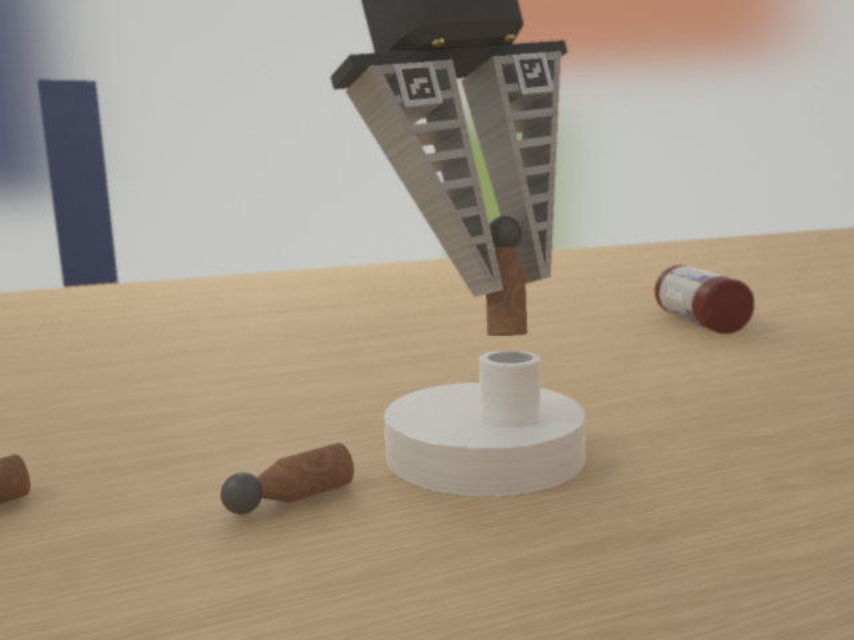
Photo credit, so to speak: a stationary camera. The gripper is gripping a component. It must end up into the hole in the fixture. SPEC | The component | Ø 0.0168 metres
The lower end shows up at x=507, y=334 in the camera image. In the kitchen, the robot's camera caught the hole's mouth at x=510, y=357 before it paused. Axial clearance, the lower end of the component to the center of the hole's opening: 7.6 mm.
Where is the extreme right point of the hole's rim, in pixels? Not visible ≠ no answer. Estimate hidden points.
x=532, y=357
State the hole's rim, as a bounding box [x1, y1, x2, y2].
[487, 351, 532, 363]
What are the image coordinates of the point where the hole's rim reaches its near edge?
x=510, y=363
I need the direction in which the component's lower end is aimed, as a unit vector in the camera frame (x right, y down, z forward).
[0.02, 1.00, -0.08]
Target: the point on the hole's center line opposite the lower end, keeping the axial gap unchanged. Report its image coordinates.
x=510, y=339
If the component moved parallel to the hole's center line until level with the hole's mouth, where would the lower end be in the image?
x=507, y=352
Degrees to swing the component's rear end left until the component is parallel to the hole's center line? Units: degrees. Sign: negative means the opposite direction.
-2
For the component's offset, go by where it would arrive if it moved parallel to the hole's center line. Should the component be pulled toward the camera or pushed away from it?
pulled
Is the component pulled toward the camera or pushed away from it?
pushed
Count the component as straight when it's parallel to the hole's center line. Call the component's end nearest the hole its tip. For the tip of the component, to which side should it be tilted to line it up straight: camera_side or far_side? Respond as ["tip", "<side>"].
["tip", "far_side"]
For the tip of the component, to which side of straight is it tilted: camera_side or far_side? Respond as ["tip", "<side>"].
["tip", "camera_side"]
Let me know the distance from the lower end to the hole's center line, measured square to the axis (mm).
8
